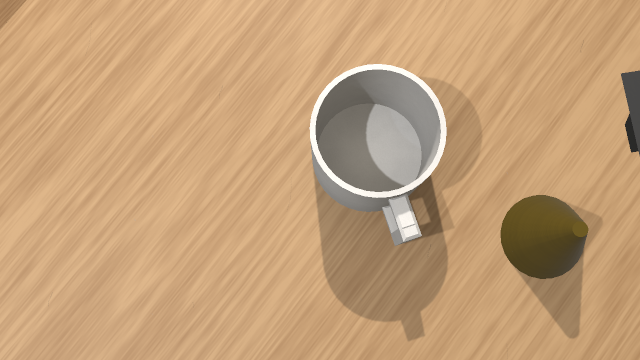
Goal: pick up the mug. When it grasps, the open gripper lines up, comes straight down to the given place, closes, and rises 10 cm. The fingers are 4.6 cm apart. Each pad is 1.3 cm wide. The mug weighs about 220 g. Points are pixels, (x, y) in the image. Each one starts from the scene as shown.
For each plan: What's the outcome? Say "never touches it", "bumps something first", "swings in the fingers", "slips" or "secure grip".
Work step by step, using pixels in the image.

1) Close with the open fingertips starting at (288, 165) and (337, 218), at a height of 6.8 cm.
Way in: clear.
Between the pads: nothing. They close 0.6 cm to the side of it.
Answer: never touches it

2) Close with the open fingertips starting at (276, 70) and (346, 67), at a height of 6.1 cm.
Way in: a finger hits the mug at (364, 66).
Answer: bumps something first
